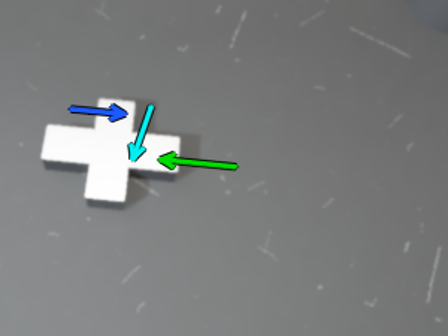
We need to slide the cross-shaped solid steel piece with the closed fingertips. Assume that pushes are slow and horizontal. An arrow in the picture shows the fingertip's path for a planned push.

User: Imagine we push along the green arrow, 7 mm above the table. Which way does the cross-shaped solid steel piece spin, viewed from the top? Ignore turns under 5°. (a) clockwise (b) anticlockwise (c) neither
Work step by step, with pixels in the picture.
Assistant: The push goes from (235, 166) to (161, 159).
In the picture, it goes mostly left.
The center of mass is at (111, 153).
The push's line passes through the center of mass.
Pushing left, through the center of mass, slides it with almost no turn.
Answer: c
